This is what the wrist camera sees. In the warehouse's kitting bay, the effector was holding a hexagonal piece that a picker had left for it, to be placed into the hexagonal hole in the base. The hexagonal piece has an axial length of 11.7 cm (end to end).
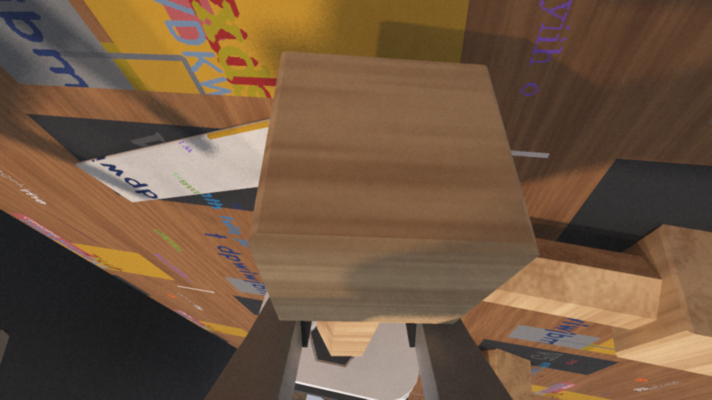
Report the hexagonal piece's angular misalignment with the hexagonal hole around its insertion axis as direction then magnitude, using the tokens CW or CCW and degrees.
CCW 11.3

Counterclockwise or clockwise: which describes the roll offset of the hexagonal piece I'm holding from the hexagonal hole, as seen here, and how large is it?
Counterclockwise, 11.3°.

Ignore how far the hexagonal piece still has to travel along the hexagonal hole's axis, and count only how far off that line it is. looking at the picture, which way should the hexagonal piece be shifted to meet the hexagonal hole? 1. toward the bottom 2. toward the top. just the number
2

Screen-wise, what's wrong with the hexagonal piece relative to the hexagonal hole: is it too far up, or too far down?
It's too far down on the screen.

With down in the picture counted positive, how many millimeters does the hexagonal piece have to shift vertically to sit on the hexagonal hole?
-1.8 mm

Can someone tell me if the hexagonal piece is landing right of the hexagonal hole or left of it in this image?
It's landing right of it.

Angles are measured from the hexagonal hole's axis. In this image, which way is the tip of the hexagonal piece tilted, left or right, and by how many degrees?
Left, 4.6 degrees
